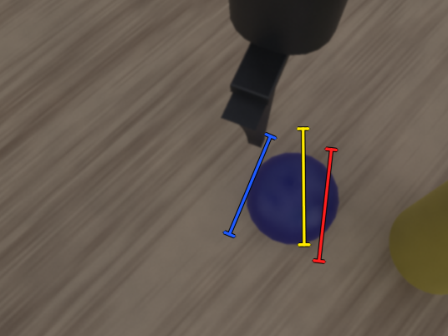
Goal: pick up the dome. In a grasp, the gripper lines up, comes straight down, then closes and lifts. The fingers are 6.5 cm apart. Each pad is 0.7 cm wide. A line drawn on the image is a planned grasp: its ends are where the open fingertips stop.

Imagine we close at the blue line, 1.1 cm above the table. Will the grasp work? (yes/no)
no
